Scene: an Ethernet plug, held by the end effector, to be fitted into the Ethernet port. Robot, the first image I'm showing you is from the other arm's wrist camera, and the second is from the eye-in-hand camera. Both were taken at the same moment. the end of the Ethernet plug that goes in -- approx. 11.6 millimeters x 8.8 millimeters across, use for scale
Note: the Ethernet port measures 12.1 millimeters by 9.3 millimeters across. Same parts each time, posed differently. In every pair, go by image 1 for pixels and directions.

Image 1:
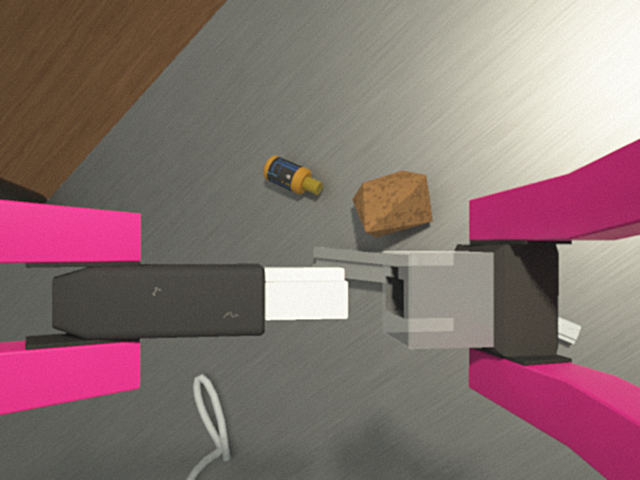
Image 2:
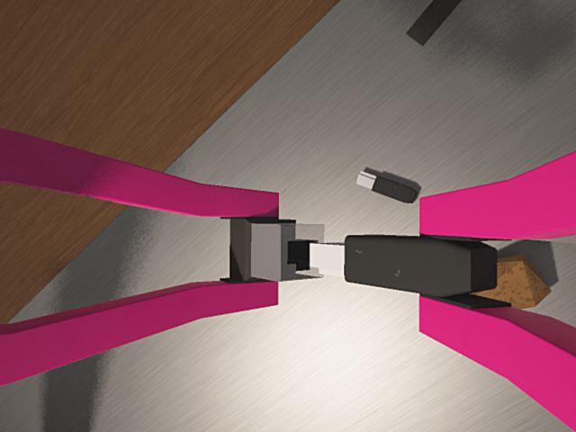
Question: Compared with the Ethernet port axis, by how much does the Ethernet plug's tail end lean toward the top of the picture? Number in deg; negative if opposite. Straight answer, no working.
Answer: 0
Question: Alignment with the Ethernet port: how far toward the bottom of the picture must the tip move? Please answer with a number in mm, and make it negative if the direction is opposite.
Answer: 0.0
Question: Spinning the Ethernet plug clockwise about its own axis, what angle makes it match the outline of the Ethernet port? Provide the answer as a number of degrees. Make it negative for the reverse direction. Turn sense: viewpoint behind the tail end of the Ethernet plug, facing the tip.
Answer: 0
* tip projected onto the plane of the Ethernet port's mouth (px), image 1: (394, 296)
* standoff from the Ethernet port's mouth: 10.4 mm

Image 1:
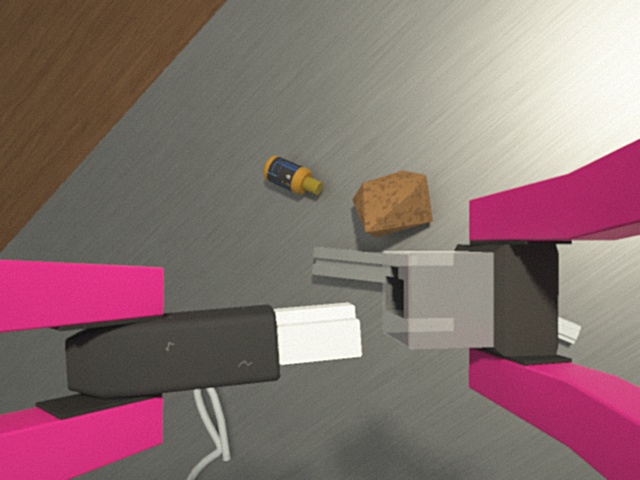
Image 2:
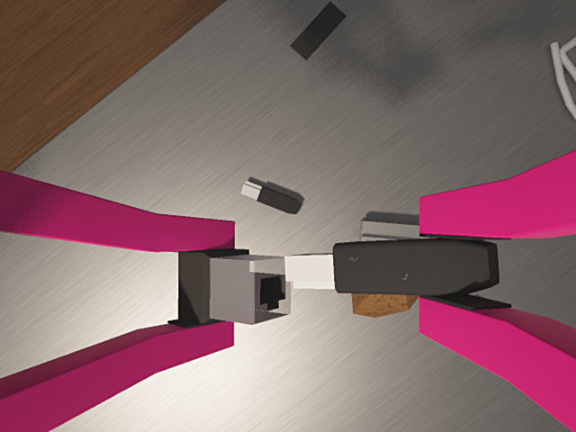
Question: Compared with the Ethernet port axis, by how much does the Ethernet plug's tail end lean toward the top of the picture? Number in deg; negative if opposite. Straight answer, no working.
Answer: -4
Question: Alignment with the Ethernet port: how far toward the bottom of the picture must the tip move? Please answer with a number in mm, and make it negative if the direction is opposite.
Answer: -6.8
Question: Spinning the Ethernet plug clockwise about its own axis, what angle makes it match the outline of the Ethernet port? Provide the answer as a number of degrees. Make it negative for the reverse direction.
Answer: 0
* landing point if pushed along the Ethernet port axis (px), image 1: (394, 331)
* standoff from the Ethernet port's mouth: 8.1 mm

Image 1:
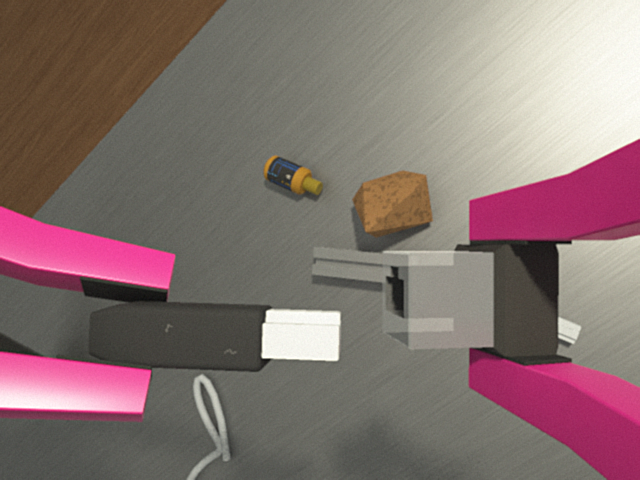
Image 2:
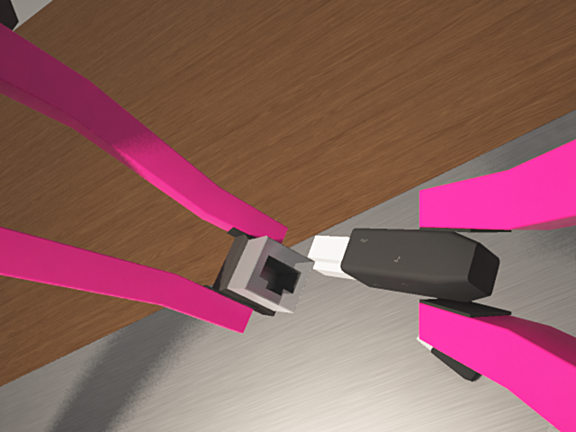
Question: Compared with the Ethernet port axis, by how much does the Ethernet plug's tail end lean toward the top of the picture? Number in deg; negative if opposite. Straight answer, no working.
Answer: 3
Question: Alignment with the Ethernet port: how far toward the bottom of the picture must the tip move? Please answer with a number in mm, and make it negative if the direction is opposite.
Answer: -8.3
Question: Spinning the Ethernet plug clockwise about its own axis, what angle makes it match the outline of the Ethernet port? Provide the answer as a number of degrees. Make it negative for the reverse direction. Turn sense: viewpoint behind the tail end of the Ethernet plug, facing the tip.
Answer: 3
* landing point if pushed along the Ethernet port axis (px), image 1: (384, 338)
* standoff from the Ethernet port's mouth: 9.4 mm

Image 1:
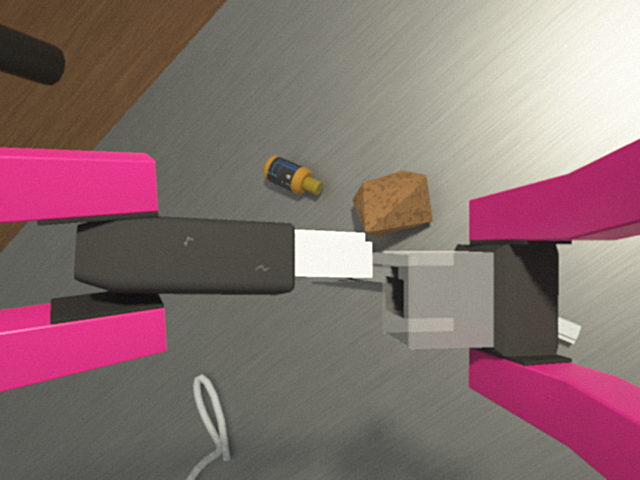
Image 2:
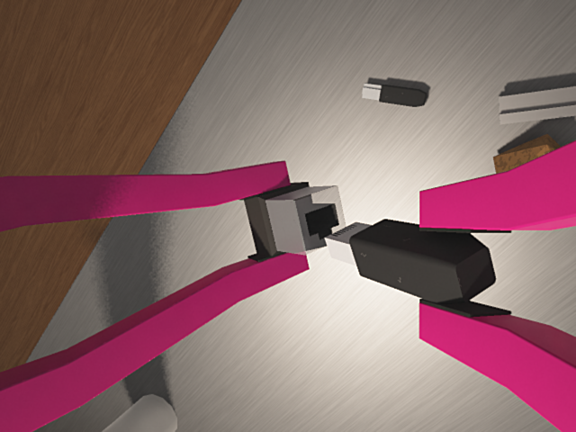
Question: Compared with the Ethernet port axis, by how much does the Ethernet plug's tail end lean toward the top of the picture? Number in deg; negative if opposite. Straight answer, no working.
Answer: 1
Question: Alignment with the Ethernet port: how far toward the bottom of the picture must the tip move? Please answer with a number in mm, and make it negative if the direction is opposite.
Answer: 6.4
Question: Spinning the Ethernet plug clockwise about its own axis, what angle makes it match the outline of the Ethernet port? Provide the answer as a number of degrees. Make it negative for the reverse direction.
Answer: 8
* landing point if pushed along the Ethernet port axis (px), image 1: (392, 263)
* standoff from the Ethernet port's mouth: 6.4 mm

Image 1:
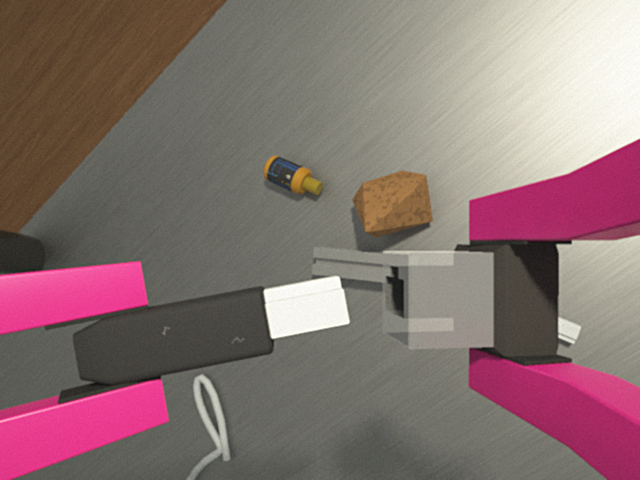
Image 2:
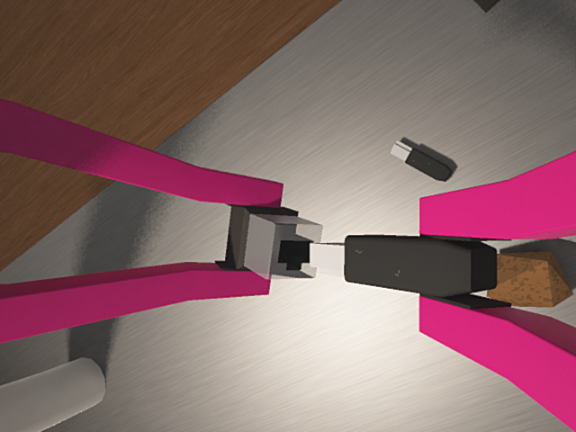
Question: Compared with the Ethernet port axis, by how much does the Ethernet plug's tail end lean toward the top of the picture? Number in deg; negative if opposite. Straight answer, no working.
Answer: -10
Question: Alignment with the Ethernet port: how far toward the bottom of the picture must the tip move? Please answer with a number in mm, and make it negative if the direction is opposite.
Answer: -1.3
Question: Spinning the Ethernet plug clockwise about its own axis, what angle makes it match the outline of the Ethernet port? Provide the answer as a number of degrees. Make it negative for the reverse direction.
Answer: 2
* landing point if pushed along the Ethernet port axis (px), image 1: (388, 302)
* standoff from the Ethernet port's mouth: 9.3 mm
